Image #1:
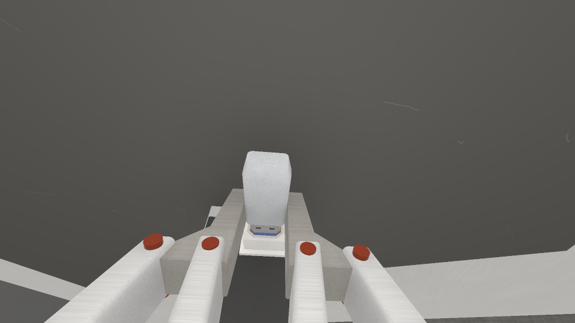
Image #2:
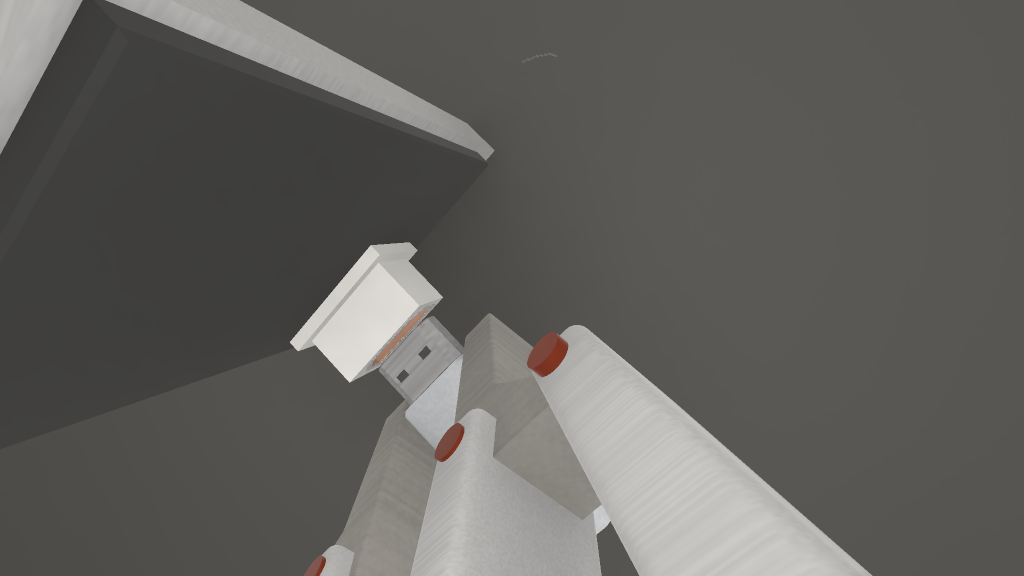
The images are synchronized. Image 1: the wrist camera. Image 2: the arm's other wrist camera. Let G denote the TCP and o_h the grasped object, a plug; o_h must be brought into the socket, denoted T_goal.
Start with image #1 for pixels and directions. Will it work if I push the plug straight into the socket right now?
Yes. It's lined up and straight, so guide it straight in.
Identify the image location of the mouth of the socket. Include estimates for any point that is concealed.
[265, 230]
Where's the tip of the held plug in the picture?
[265, 228]
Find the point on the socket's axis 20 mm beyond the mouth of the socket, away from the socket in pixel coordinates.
[266, 206]
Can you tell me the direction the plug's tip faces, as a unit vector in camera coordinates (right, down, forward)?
[-0.09, 0.72, 0.69]
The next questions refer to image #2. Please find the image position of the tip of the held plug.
[403, 343]
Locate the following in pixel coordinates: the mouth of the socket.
[397, 339]
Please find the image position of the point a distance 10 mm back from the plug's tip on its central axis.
[441, 384]
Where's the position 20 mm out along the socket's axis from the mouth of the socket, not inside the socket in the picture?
[474, 421]
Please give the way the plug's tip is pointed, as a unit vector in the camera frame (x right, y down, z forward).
[-0.70, -0.71, 0.10]
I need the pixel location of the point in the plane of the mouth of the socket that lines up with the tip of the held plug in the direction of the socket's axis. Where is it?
[398, 338]
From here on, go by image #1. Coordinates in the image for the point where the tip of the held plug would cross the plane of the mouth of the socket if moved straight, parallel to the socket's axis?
[265, 230]
